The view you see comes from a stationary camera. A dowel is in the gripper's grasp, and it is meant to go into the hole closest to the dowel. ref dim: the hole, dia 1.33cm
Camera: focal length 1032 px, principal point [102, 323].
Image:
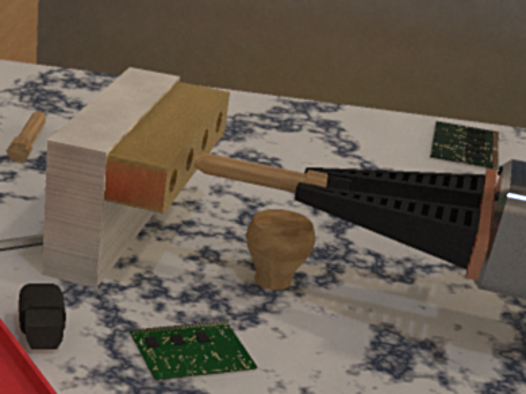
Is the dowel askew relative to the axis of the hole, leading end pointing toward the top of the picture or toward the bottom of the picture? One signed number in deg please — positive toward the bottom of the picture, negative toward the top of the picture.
0
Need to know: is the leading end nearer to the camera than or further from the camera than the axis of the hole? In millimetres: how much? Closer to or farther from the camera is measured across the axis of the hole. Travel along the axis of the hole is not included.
Hard to tell from this view: somewhere between 9.0 mm nearer and 5.0 mm further. I'd look again from closer, or from another side.
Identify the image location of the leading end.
[195, 161]
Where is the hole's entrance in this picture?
[189, 159]
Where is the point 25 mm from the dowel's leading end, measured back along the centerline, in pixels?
[238, 170]
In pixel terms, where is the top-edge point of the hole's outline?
[192, 148]
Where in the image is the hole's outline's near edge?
[187, 159]
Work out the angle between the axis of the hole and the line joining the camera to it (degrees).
77 deg
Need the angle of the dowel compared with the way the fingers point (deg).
0 deg
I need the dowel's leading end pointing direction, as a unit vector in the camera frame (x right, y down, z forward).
[-0.93, -0.24, 0.26]
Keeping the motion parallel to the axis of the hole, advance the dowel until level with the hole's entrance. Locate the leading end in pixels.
[189, 160]
